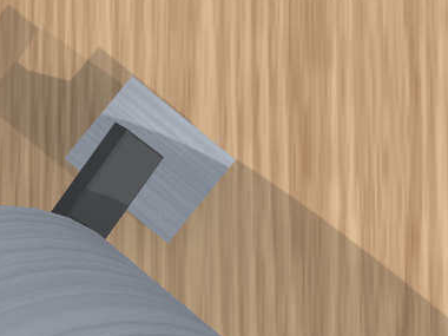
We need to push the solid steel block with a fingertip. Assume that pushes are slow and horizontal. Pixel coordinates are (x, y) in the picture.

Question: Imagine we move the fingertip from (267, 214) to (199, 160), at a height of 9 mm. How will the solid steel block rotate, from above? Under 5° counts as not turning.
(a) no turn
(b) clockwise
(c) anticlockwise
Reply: c

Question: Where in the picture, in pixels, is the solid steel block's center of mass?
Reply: (149, 162)

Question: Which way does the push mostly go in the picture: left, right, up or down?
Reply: left
